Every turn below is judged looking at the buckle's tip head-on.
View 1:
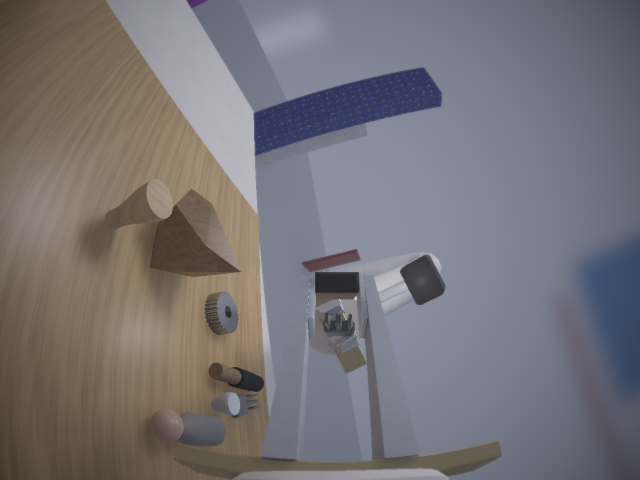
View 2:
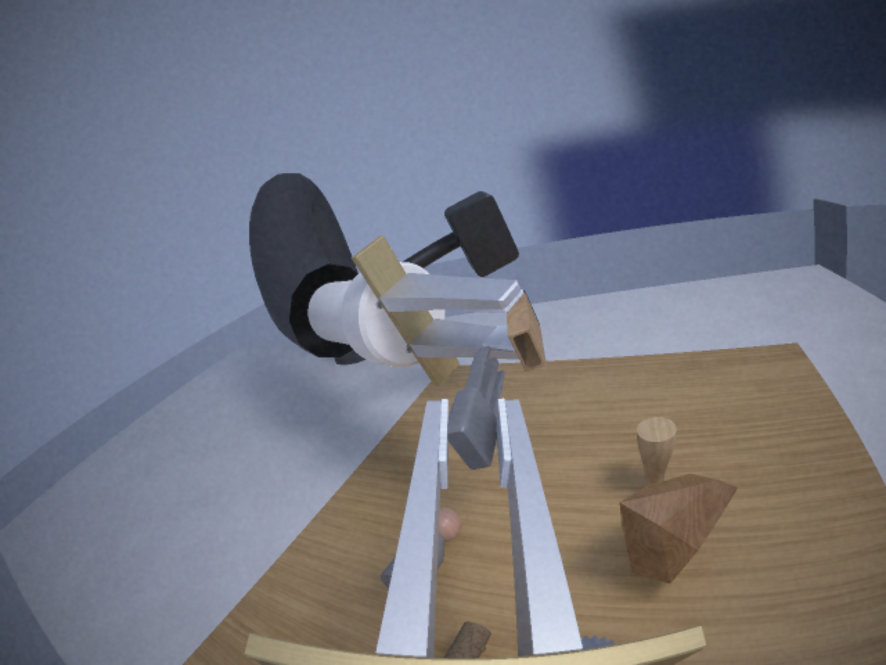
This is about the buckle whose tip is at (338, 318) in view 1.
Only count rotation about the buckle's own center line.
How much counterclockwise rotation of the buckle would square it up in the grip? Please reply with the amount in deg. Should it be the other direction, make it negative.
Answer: +29
